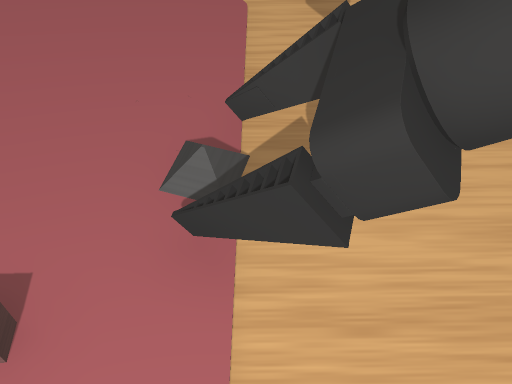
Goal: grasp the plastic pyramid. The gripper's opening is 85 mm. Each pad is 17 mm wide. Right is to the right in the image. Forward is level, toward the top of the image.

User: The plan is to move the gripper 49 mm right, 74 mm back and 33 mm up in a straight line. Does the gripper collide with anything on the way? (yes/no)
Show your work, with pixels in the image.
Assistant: Path of the gripper's tip: [211, 161] to [314, 239]
Height above the table: 11 mm to 44 mm
Nothing is in the way.
Answer: no
